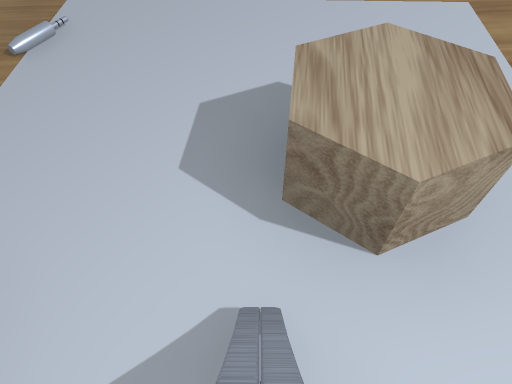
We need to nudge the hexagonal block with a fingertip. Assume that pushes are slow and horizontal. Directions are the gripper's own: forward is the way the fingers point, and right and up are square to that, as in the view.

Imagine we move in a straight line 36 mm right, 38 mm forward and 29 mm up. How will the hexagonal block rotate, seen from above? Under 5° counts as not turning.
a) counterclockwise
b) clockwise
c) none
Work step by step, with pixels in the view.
The push goes from [260, 313] to [348, 196].
In the view, it goes mostly up.
The center of mass is at [382, 132]. Projected to the push's height, it's at [371, 161].
The push's line passes through the center of mass.
Pushing up, through the center of mass, slides it with almost no turn.
Answer: c
